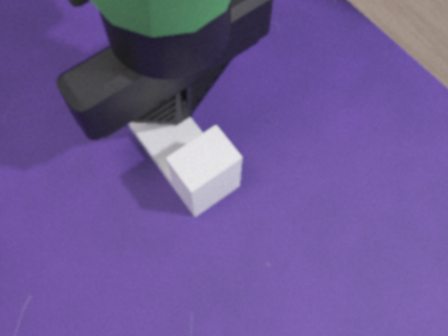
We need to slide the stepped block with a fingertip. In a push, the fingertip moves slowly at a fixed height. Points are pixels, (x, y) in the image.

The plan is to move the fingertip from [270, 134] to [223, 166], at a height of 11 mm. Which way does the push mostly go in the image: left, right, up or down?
left

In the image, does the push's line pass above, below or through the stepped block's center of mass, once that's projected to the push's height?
Below it

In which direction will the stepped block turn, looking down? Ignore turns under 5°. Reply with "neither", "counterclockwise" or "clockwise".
clockwise
